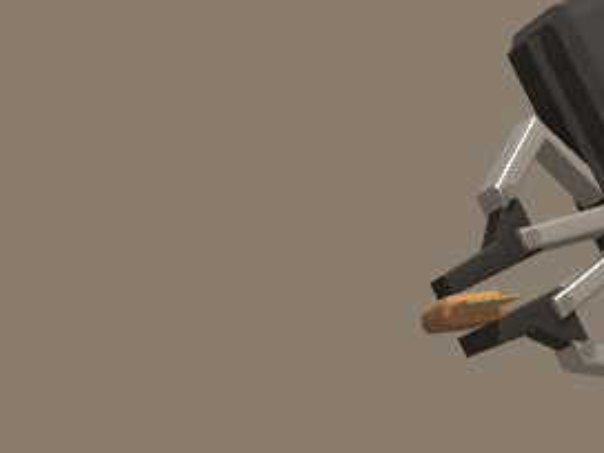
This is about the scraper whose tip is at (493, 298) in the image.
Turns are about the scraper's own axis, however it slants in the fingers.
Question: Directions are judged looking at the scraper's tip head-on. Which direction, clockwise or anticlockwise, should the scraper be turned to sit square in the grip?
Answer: anticlockwise
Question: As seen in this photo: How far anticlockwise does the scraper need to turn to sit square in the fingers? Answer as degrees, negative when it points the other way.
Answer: +19
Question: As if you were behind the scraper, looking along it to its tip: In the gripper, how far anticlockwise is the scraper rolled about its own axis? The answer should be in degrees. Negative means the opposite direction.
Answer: +19
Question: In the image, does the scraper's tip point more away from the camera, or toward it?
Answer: toward
